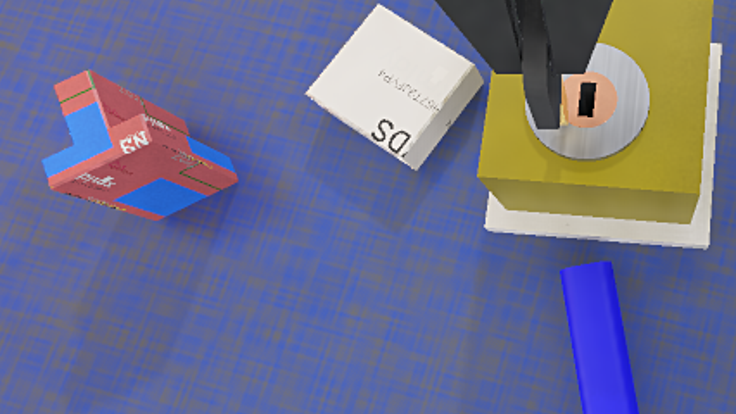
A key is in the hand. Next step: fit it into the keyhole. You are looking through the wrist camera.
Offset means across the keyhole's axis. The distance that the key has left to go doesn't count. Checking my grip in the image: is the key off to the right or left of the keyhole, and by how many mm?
Left, 6.4 mm
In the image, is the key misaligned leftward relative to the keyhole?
Yes
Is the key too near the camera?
Yes
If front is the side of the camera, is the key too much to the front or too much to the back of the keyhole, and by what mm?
Too much to the front, 4.2 mm.
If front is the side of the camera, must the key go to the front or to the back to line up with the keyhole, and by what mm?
To the back, 4.2 mm.
